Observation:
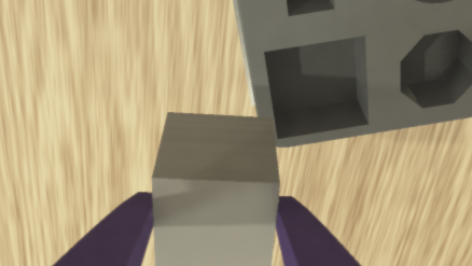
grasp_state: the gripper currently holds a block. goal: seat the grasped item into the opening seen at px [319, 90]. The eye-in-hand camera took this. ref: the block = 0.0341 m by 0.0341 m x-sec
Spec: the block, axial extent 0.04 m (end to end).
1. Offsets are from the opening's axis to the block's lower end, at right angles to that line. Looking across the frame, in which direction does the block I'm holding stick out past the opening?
To the left.

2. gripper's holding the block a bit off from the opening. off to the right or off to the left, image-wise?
to the left

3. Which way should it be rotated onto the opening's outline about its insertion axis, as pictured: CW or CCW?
CCW

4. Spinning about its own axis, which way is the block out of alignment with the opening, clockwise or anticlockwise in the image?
It's out clockwise.

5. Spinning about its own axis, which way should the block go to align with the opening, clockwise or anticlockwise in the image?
It should go anticlockwise.

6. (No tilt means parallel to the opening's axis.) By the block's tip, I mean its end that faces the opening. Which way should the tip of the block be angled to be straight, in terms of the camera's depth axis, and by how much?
Toward the camera, 2°

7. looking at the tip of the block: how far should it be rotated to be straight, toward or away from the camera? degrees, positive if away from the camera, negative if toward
-2°

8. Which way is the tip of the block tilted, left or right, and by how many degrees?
Right, 2 degrees

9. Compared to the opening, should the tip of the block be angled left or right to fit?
Left.

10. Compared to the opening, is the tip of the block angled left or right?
Right.
